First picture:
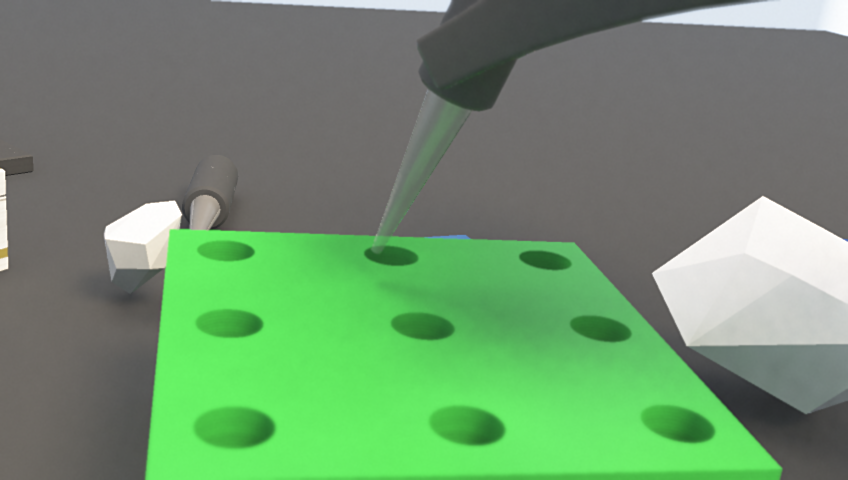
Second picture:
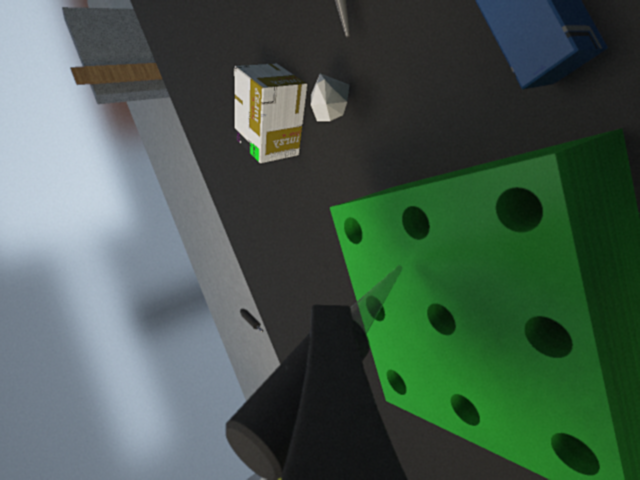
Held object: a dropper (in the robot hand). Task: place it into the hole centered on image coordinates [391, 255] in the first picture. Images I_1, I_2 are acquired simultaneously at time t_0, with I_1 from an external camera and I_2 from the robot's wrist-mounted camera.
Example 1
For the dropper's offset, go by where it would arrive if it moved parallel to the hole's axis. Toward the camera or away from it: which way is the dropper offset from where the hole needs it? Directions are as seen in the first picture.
Toward
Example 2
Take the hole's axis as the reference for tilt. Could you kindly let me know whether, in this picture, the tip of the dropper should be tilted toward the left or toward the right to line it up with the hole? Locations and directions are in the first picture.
The tip should be tilted toward the right.
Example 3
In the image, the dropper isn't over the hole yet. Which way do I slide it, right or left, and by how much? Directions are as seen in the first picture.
Right, 3 mm
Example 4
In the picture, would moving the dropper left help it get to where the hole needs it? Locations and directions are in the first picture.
No
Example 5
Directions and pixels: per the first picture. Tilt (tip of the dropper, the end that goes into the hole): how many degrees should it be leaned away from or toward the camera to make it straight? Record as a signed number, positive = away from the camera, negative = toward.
-8°
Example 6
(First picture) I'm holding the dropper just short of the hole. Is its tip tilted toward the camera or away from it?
Away from the camera.
